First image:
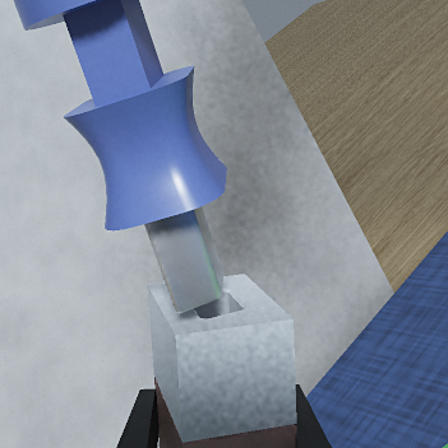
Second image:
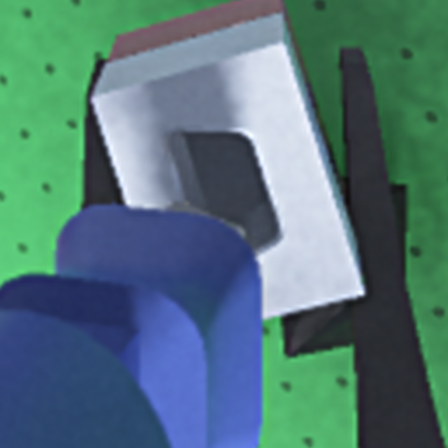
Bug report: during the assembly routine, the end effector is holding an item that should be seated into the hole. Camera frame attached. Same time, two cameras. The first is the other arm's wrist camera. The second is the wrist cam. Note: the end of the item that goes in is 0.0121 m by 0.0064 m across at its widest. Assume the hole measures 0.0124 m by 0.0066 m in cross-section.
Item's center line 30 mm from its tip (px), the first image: (128, 78)
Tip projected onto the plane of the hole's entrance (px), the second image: (210, 260)
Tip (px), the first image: (201, 290)
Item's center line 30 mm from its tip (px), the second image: (84, 430)
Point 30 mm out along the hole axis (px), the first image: (203, 91)
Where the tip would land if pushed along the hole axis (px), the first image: (202, 314)
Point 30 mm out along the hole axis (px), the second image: (219, 308)
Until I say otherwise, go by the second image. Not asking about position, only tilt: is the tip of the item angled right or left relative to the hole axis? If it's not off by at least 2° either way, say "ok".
Right
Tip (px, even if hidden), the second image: (209, 273)
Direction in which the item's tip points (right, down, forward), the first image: [0.31, 0.92, 0.24]
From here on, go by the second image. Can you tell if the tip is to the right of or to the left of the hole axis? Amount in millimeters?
Left, 1 mm
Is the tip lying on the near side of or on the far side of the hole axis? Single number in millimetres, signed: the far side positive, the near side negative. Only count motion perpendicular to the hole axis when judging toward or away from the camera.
6
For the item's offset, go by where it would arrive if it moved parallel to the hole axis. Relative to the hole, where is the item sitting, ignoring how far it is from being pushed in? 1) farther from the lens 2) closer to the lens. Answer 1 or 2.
1
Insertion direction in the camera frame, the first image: [0.06, 0.98, 0.20]
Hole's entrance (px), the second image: (226, 194)
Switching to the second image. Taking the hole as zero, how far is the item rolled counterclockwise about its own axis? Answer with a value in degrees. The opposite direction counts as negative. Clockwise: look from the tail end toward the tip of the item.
-18.0
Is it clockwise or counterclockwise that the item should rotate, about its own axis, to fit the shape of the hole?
Counterclockwise
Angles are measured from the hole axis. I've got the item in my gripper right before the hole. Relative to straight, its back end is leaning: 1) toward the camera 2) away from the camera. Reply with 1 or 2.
2
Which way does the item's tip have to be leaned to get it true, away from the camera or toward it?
Away
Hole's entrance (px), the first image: (214, 300)
